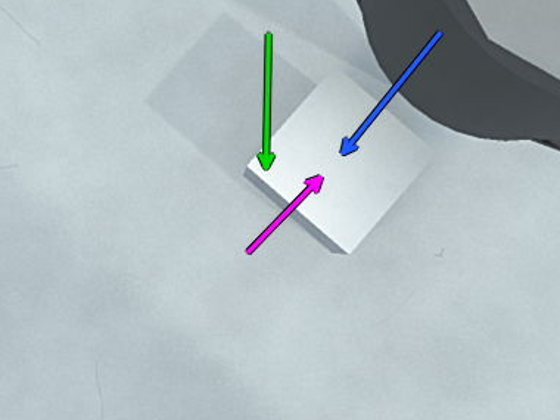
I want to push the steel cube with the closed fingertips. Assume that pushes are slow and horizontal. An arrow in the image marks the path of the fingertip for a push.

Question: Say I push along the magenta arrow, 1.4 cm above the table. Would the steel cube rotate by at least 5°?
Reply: No.
